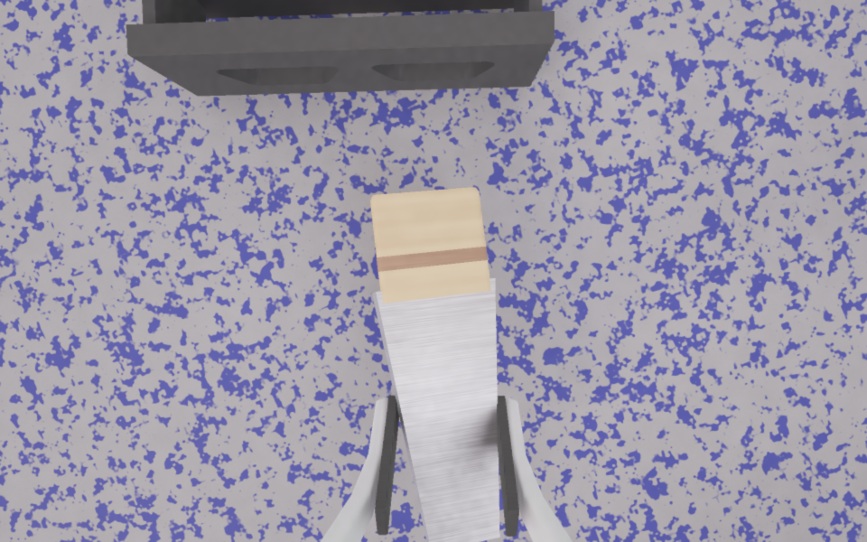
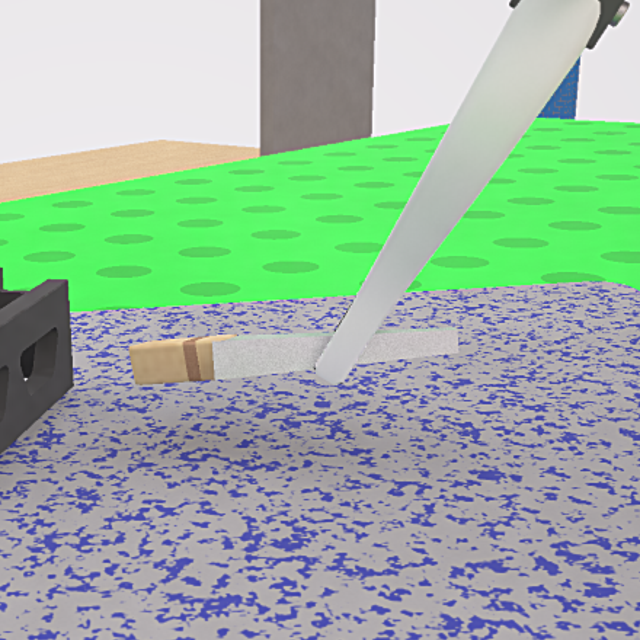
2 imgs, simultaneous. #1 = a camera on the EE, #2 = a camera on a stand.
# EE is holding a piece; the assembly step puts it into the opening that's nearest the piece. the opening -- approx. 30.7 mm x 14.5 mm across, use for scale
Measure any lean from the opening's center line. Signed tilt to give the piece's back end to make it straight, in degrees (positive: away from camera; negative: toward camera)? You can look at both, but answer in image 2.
-4°
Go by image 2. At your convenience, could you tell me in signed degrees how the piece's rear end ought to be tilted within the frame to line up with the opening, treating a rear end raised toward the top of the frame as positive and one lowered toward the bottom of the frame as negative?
-7°
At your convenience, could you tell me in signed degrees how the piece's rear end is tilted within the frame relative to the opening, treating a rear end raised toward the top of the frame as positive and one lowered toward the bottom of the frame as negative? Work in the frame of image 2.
+7°
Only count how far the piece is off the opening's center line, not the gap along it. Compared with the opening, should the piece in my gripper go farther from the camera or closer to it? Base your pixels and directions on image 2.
It should go farther from the camera.
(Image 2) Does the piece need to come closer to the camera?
No.
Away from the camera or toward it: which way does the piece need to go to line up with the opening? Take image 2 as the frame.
away
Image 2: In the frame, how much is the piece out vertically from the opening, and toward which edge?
1.4 mm, toward the top edge
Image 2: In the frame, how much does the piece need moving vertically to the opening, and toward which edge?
1.4 mm, toward the bottom edge
